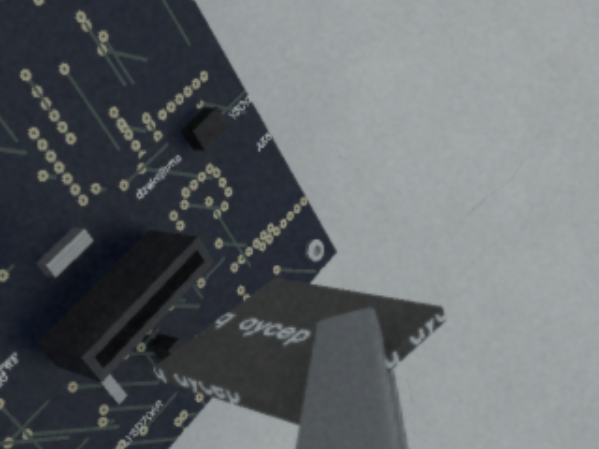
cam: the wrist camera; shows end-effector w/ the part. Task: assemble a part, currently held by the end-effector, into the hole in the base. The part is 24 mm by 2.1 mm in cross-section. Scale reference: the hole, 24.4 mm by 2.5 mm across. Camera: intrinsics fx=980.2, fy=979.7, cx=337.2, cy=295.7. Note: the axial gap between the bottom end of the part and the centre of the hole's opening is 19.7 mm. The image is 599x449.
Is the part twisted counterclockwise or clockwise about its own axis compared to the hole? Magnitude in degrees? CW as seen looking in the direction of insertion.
clockwise, 13°
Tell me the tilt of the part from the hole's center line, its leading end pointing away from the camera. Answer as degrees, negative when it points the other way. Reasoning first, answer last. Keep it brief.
If it were straight, the part would be seen about 40° from end-on
It's seen about 40° from end-on
Its tail end leans 40 - 40 = 0°
=> 0
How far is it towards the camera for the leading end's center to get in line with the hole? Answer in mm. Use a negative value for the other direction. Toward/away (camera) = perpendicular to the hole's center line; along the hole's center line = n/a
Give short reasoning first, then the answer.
Leading end at x=218, y=326, hole at x=151, y=307
Gap along the axis ≈ 19.7 mm
Pushed straight in, it lands at x=139, y=307
Its miss has a component of 11.6 px towards the camera
Scale that way ≈ 5.32 px/mm
Offset = 11.6 / 5.32 = 2.2 mm
=> -2.2
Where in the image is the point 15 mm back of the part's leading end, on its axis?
x=290, y=343
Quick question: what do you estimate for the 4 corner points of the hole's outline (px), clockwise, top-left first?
x=197, y=249, x=204, y=261, x=103, y=368, x=94, y=357
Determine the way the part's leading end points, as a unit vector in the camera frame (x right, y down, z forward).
[-0.71, -0.13, 0.70]
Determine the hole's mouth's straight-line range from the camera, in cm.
15.7 cm
